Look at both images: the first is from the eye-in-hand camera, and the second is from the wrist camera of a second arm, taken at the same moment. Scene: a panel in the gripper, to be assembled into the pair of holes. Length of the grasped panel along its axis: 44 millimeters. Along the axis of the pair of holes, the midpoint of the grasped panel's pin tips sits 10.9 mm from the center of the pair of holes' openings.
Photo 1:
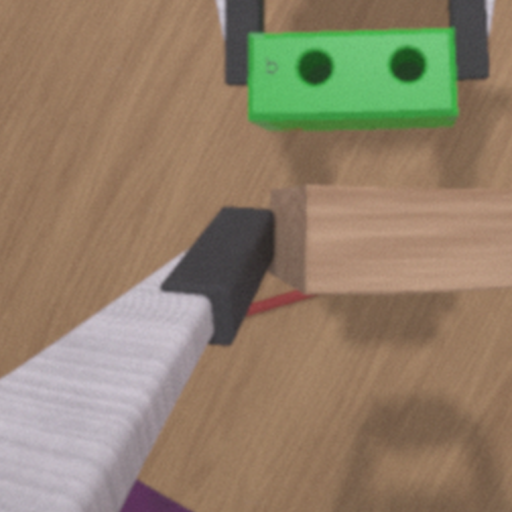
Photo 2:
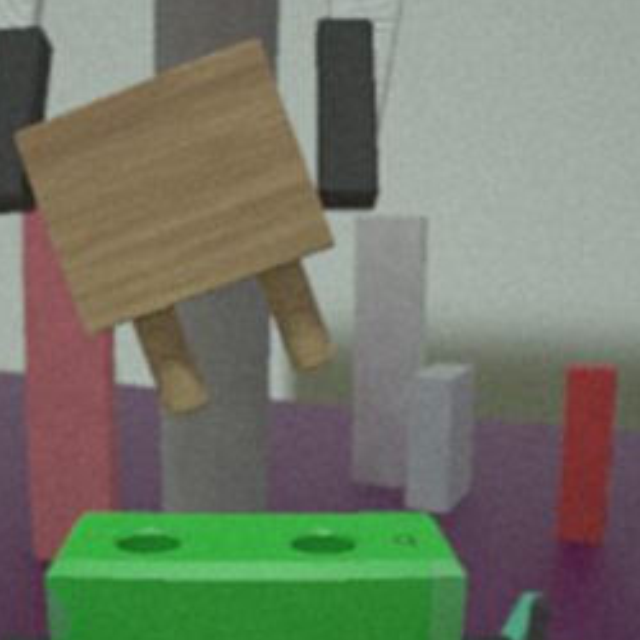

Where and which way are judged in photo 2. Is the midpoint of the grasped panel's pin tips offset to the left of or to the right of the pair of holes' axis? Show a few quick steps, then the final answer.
Bottom at (251, 388), pair of holes at (235, 541)
Gap along the axis ≈ 10.9 mm
Pushed straight in, it lands at (251, 463)
Its miss has a component of 16.1 px right
Scale that way ≈ 7.97 px/mm
Offset = 16.1 / 7.97 = 2.0 mm
Final answer: right
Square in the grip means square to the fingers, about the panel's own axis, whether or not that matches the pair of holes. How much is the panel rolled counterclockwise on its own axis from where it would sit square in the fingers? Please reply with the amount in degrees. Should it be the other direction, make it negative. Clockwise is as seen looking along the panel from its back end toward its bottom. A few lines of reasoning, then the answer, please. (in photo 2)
Across its bottom, its midline runs from (169, 417) to (336, 358)
Square in the fingers, that would run from (169, 417) to (336, 358)
So it's rolled about 0°
Final answer: 0
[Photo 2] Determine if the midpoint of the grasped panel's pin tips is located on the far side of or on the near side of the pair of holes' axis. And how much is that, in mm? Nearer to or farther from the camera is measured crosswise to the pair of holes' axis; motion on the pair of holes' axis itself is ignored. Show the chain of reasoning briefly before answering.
Bottom at (251, 388), pair of holes at (235, 541)
Gap along the axis ≈ 10.9 mm
Pushed straight in, it lands at (251, 463)
Its miss has a component of 76.6 px to the far side
Scale that way ≈ 2.34 px/mm
Offset = 76.6 / 2.34 = 32.7 mm
Final answer: 32.7 mm to the far side
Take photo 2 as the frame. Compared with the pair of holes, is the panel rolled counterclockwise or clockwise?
clockwise
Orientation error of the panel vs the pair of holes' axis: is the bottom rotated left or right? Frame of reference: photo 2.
right
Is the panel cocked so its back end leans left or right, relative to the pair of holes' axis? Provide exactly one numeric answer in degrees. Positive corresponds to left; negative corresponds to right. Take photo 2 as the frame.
+20
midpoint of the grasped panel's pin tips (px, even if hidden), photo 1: (352, 231)
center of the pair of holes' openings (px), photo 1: (361, 66)
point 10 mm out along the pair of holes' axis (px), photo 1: (357, 56)
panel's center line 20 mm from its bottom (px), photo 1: (386, 234)
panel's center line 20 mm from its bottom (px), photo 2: (201, 254)
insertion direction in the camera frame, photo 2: [0.00, 0.99, 0.12]
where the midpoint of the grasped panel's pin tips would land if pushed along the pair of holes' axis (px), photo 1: (357, 228)
